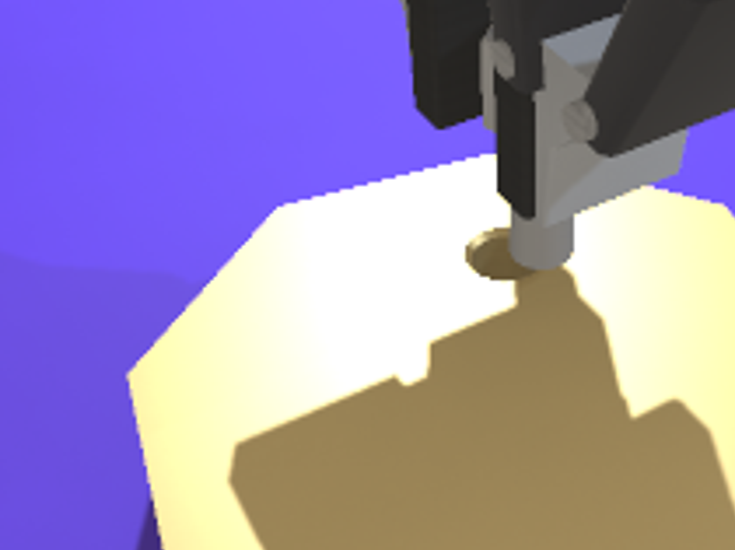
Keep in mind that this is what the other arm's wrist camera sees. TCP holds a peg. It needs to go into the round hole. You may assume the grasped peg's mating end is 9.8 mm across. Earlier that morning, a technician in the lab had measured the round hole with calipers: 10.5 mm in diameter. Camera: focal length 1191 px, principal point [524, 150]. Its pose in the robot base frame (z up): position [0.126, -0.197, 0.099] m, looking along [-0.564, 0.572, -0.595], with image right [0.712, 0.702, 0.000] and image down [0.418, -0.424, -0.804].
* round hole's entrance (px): [505, 253]
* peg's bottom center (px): [541, 250]
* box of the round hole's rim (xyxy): [471, 231, 538, 276]
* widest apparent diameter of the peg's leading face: 58 px
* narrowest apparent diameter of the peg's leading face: 37 px
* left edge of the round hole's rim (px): [471, 253]
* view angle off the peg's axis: 50°
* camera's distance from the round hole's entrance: 18.5 cm
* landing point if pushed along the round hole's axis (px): [541, 266]
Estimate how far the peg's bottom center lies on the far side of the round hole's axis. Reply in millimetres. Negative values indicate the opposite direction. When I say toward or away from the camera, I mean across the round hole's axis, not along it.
-3.0
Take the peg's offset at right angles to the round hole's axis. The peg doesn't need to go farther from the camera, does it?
Yes, it does.
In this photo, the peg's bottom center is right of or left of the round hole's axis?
right
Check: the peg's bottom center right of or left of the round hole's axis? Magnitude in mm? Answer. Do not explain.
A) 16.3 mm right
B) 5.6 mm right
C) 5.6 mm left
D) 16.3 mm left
B
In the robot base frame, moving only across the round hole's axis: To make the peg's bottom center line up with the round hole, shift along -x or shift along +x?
-x
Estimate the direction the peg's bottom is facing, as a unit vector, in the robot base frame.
[0.02, -0.01, -1.00]
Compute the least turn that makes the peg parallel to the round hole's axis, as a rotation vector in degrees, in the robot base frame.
[1, 1, 0]
